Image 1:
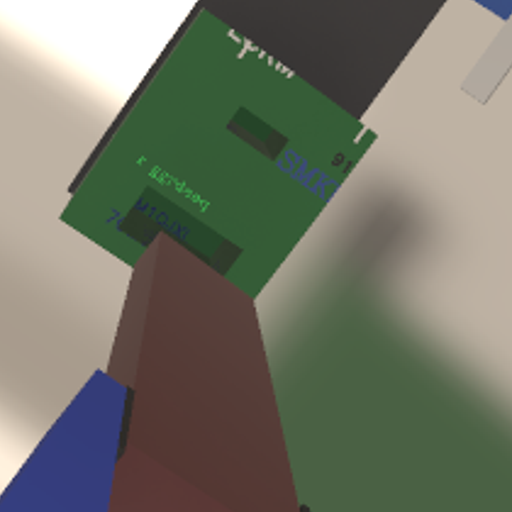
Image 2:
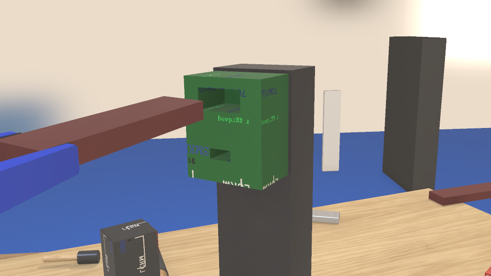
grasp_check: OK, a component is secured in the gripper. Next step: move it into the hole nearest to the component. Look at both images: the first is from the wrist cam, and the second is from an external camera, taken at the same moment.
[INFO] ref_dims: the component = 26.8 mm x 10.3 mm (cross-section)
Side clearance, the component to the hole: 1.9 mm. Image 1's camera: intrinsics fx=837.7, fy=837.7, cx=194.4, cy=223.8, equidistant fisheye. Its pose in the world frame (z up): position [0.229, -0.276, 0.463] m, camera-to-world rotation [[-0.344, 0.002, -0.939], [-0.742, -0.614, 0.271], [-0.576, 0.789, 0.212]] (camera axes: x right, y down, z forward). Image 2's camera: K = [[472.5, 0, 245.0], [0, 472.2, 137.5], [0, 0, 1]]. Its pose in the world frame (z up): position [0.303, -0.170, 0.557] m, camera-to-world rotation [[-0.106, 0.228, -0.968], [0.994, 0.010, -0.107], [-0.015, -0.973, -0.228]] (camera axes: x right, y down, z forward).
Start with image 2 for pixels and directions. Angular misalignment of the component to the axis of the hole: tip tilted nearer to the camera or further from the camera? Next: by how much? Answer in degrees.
1° further

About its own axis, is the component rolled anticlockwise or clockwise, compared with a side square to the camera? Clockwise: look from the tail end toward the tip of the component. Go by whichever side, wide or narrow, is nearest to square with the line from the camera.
Clockwise

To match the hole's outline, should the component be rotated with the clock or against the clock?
against

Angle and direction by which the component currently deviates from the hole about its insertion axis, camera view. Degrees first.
2° clockwise

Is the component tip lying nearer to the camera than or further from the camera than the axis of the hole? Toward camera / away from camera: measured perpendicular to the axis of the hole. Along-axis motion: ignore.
Further

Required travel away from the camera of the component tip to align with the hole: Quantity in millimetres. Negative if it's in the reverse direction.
-4
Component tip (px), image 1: (194, 282)
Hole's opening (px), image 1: (180, 239)
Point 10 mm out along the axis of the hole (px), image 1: (180, 250)
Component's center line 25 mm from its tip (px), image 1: (194, 317)
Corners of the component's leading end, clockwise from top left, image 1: (161, 230), (253, 299), (226, 332), (133, 265)
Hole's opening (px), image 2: (218, 100)
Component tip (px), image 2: (183, 107)
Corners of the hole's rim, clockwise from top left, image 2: (197, 87), (239, 90), (240, 113), (198, 109)
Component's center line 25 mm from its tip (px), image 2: (153, 116)
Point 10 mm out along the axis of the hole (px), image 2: (208, 102)
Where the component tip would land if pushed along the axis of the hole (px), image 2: (213, 100)
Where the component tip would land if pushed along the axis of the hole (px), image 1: (193, 246)

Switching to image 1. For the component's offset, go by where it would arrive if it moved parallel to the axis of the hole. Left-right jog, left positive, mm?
3 mm

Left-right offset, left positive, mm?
-3 mm
